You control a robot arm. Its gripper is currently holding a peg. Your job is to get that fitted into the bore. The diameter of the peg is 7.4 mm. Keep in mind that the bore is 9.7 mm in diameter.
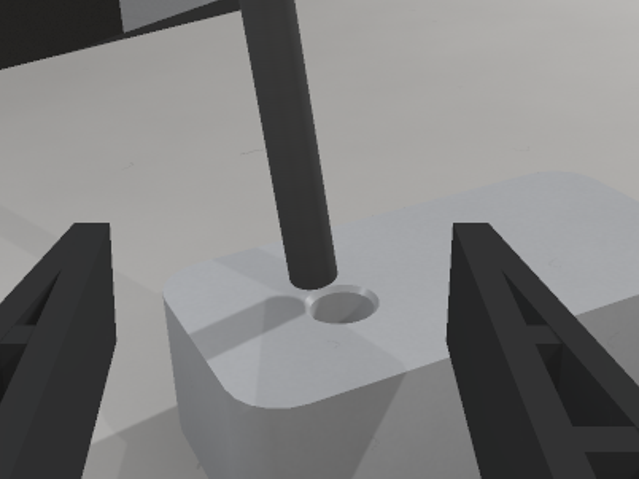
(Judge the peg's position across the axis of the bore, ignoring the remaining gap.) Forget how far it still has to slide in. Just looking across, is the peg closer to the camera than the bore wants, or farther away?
farther away
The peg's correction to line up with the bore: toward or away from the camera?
Toward
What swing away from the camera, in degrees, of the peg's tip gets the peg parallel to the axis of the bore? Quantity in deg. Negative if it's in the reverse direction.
-6
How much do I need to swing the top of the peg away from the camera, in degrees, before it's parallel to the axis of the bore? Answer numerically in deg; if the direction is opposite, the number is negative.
6
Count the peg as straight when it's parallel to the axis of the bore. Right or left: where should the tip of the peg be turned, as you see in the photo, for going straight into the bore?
left
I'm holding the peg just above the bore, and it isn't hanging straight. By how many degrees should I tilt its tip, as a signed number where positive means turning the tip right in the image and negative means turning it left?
-4°
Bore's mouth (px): (341, 303)
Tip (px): (313, 275)
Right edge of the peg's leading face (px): (337, 272)
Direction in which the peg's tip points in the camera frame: [0.15, 0.90, 0.41]
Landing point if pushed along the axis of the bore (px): (314, 293)
